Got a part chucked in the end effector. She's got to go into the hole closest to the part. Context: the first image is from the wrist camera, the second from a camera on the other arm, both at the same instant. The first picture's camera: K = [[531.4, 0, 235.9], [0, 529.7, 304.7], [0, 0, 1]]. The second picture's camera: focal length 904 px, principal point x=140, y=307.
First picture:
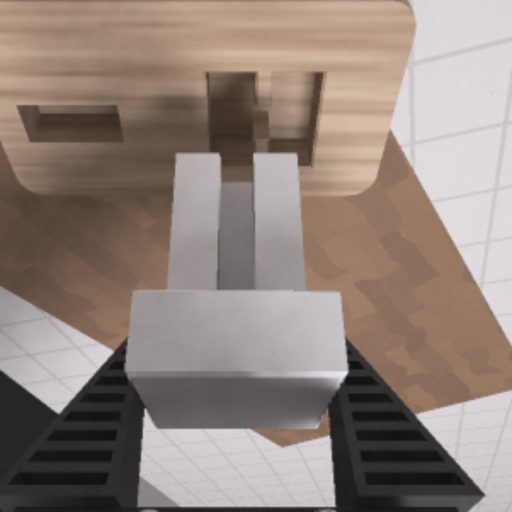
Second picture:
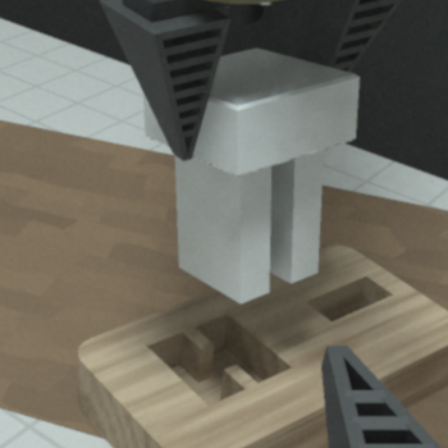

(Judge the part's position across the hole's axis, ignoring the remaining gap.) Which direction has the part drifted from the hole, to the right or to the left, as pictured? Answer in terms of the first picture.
It has drifted to the left.
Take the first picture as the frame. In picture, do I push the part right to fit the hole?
Yes
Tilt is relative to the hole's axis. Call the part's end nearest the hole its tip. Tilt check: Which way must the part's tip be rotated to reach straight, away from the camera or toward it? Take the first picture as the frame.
The tip must be rotated 9° away from the camera.
